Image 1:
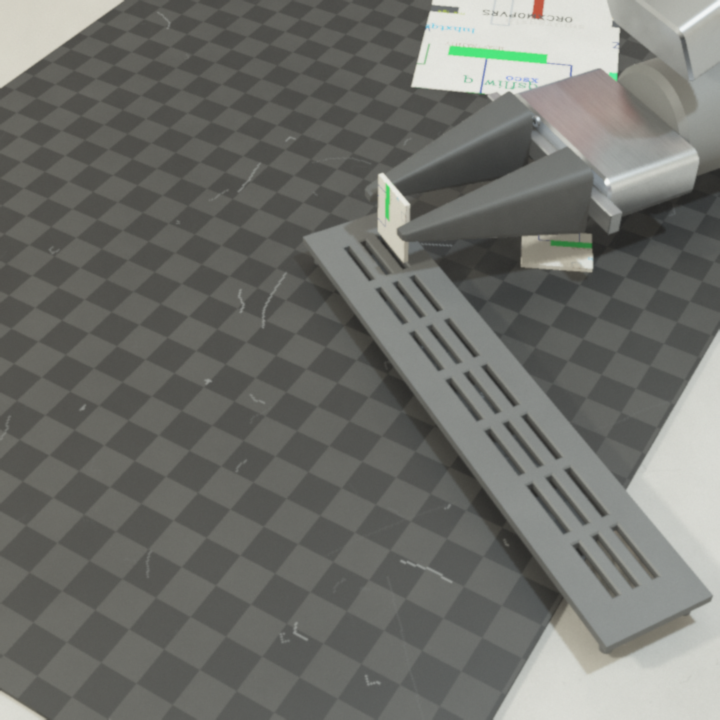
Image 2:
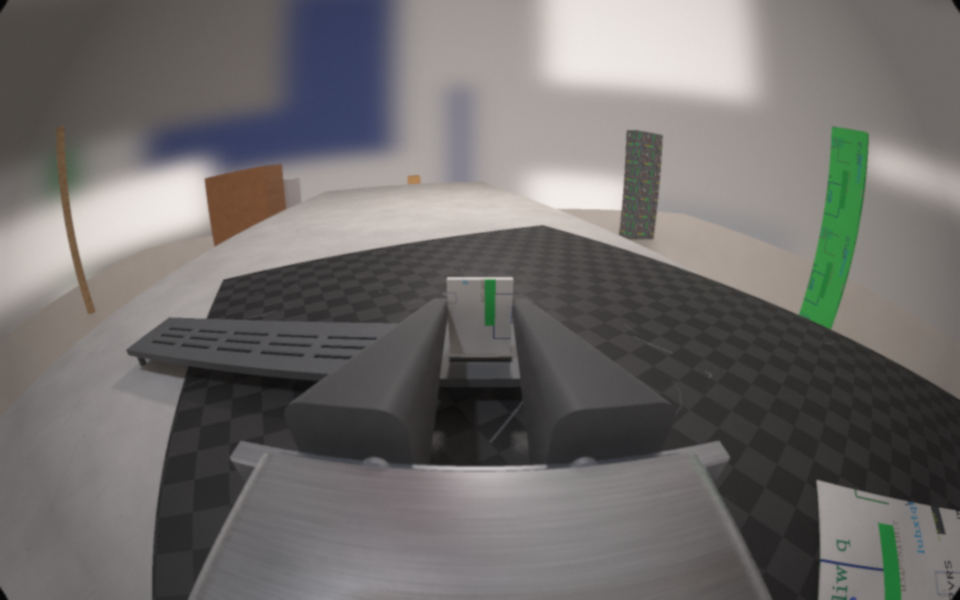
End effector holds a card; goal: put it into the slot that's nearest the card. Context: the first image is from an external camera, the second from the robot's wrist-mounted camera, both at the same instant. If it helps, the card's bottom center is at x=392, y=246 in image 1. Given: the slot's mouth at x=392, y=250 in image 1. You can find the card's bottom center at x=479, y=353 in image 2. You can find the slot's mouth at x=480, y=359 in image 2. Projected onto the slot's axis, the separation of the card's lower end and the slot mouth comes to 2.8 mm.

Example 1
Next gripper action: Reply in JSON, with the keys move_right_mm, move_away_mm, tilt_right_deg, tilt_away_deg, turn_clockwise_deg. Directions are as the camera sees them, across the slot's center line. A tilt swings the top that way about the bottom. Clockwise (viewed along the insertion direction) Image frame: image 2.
{"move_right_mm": 0.2, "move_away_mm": -0.1, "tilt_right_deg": 0, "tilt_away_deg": 0, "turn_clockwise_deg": 0}
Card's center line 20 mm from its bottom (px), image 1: x=393, y=211
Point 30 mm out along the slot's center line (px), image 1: x=393, y=197
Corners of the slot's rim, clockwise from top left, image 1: x=376, y=235, x=382, y=233, x=409, y=266, x=403, y=268
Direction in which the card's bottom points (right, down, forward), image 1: [0.00, 0.70, 0.72]
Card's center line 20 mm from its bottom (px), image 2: x=479, y=308
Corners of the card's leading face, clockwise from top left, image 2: x=450, y=352, x=509, y=352, x=510, y=354, x=449, y=354
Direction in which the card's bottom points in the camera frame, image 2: [0.00, 0.92, 0.40]
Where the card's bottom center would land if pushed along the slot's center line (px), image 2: x=479, y=359
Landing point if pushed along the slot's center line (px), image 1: x=392, y=251
